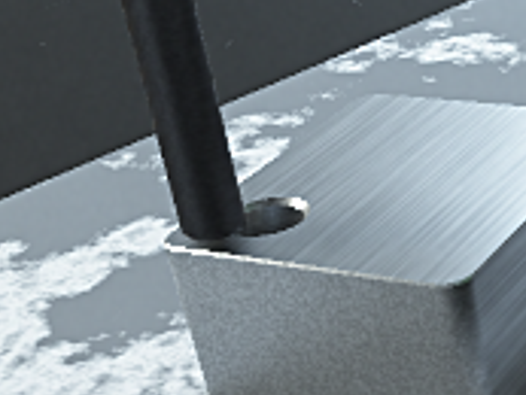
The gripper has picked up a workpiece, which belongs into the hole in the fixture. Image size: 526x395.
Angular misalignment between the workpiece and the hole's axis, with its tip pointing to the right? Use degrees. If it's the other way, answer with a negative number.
-1
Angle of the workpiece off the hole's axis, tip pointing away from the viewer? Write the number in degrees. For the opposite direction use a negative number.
-8
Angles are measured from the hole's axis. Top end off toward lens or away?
away
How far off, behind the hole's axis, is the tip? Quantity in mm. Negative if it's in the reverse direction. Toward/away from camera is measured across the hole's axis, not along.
-6.2
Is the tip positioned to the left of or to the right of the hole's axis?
left
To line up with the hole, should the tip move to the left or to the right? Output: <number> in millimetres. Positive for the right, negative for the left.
+10.0
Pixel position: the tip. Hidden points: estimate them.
x=216, y=232
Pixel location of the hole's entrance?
x=266, y=216
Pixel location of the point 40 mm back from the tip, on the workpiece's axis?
x=163, y=24
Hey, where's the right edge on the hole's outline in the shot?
x=303, y=208
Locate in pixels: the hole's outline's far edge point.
x=262, y=201
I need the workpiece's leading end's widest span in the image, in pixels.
51 px
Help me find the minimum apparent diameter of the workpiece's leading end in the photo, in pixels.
14 px
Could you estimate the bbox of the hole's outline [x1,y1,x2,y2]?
[229, 199, 303, 233]
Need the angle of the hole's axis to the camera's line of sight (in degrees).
65 degrees
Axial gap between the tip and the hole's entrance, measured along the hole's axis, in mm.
1.8 mm
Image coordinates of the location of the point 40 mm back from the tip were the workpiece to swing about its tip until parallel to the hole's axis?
x=161, y=32
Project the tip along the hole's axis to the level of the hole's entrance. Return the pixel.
x=218, y=240
